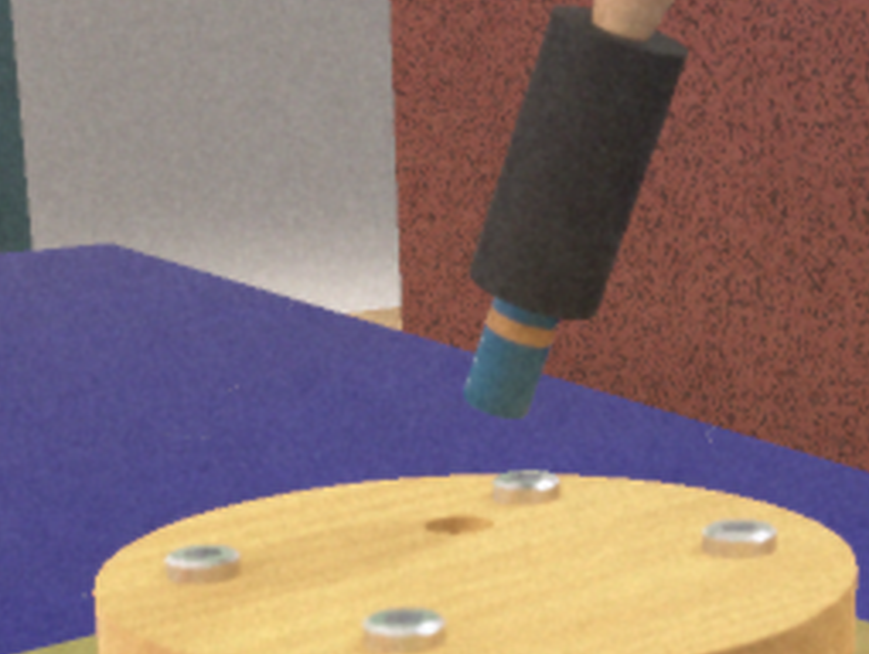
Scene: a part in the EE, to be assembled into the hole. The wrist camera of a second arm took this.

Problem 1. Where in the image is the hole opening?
[459, 524]

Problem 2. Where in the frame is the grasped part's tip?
[494, 404]

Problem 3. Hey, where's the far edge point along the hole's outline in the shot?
[459, 516]

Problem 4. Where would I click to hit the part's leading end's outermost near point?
[493, 416]

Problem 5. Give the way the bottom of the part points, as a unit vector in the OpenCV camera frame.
[-0.28, 0.85, 0.45]

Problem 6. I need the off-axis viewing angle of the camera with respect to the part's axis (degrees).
71

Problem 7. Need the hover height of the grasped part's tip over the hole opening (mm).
8.7

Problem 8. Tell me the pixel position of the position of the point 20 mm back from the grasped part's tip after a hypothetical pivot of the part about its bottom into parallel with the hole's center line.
[488, 133]

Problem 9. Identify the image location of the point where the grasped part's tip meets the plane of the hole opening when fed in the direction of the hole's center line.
[497, 517]

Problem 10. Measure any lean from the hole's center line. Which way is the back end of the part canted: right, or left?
It's canted right.

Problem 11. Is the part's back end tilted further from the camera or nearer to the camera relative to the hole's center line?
nearer

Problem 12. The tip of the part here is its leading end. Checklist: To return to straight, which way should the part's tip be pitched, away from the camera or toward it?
The tip should be pitched 9° toward the camera.

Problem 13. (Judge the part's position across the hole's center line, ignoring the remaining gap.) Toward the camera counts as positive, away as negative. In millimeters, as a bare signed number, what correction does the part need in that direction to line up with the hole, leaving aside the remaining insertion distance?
2.0

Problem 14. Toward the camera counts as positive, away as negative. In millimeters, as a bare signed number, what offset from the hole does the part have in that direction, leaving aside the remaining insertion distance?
-2.0
